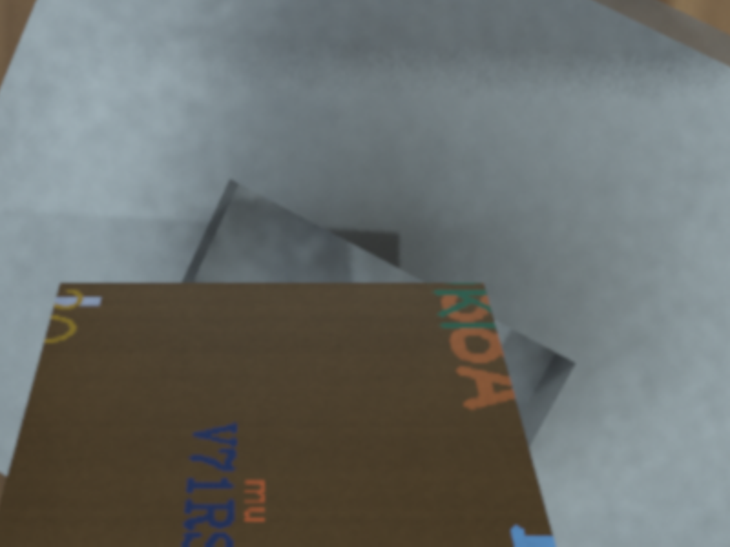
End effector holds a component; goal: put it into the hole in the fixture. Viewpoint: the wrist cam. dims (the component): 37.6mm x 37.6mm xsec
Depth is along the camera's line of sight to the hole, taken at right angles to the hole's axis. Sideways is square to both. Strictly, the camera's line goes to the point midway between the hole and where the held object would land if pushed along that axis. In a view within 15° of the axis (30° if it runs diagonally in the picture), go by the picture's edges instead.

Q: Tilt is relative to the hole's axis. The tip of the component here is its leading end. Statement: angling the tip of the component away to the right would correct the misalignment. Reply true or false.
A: true

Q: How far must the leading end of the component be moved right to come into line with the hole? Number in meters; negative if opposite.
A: 0.0031

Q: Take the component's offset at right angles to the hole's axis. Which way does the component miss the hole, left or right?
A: left

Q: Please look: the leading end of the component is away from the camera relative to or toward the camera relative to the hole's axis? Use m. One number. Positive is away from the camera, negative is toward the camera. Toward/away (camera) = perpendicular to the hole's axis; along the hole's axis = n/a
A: -0.0059

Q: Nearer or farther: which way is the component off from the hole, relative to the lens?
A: Nearer

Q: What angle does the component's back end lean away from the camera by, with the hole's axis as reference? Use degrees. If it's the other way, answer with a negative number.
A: 2

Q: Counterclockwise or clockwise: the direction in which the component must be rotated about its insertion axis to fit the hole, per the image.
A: clockwise

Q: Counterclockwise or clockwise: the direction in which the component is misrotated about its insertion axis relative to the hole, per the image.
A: counterclockwise
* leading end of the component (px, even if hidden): (271, 458)
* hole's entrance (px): (321, 422)
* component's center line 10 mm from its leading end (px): (271, 535)
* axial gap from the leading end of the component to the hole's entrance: 0.0187 m
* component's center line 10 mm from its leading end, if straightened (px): (244, 521)
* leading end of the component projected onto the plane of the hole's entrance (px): (314, 363)
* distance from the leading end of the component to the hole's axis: 0.0066 m
